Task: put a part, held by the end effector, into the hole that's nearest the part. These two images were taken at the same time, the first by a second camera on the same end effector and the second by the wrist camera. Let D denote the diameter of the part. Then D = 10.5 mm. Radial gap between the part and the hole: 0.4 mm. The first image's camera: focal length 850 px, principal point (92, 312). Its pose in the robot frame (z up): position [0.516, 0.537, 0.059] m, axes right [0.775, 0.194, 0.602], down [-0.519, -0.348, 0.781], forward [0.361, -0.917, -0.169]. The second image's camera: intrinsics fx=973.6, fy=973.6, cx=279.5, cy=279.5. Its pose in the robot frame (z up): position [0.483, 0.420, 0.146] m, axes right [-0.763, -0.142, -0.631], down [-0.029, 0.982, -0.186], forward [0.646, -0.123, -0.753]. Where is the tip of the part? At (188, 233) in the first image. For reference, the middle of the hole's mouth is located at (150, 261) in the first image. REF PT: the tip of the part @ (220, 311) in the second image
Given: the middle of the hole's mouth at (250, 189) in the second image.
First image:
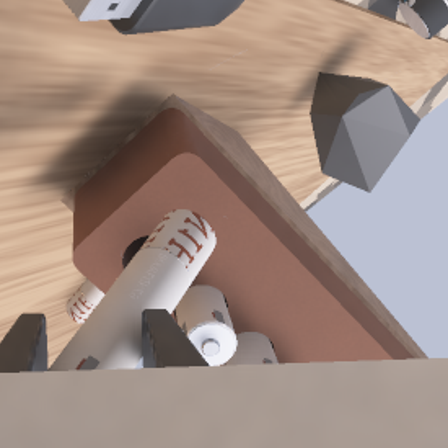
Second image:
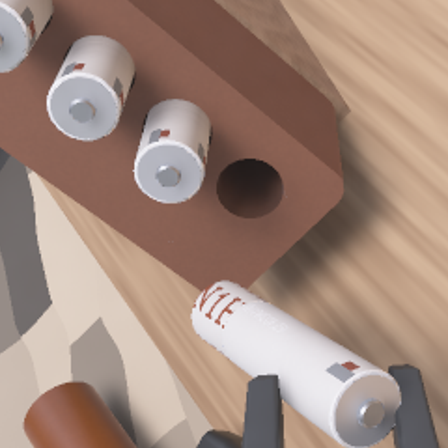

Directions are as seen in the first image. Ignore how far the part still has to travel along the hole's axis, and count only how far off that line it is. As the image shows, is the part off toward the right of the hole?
Yes
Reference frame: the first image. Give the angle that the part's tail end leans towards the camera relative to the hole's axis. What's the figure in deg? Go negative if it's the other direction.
-8
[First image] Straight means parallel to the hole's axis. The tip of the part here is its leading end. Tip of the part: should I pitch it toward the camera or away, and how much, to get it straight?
Away, 8°
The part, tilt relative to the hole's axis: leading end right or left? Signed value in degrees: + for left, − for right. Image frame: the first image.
-31
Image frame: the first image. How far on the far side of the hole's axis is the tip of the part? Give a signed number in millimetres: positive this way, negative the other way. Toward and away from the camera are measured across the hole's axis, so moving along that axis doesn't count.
-11.7
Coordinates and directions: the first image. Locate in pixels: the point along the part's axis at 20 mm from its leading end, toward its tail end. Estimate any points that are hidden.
(140, 300)
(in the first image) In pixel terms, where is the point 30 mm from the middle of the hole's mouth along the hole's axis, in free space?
(162, 335)
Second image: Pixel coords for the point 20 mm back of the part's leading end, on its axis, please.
(277, 350)
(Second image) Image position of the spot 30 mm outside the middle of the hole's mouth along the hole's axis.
(244, 288)
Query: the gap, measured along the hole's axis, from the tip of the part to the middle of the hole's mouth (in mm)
16.6
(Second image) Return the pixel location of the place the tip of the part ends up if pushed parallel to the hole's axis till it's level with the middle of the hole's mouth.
(225, 257)
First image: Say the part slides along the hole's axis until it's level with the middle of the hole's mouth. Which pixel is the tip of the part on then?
(179, 199)
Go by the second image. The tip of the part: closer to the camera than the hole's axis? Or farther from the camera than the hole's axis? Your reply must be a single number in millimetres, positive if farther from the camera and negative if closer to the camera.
13.9
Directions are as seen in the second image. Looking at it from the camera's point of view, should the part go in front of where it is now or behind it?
front
